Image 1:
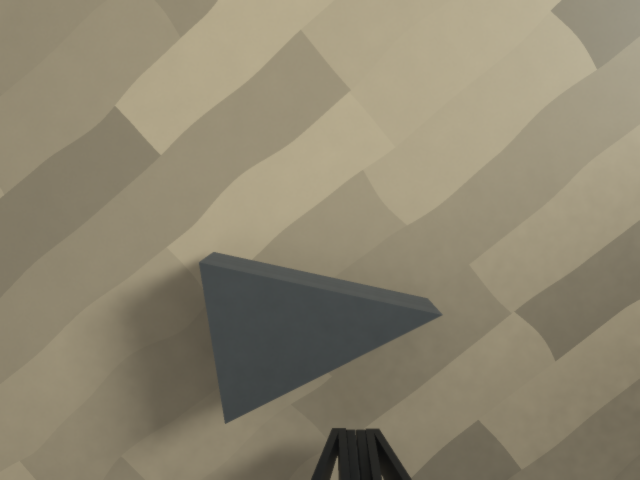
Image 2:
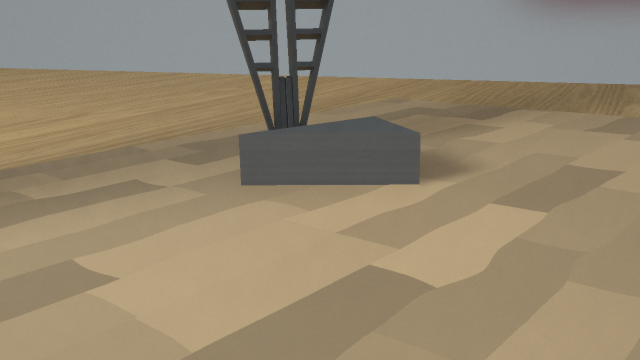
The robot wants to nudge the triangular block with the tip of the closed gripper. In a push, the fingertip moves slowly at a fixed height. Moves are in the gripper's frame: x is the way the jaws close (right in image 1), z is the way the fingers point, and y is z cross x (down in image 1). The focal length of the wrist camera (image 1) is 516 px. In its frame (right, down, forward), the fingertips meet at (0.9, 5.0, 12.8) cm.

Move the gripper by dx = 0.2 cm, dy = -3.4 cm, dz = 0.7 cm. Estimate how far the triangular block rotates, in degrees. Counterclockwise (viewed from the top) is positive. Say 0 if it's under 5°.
31
